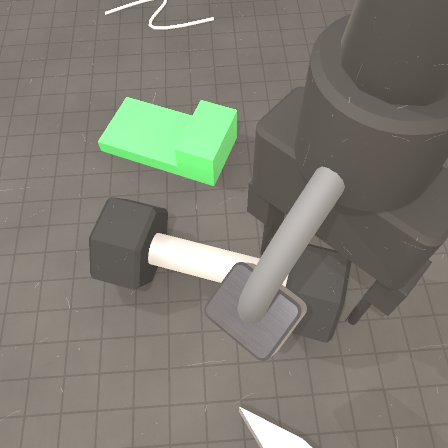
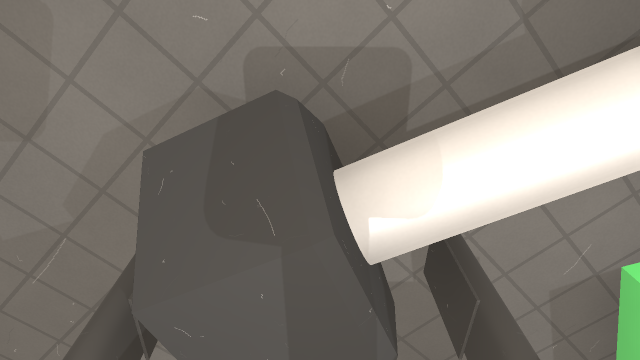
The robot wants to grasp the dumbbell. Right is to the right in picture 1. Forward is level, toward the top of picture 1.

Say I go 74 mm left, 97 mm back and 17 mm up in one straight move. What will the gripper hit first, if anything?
The dumbbell
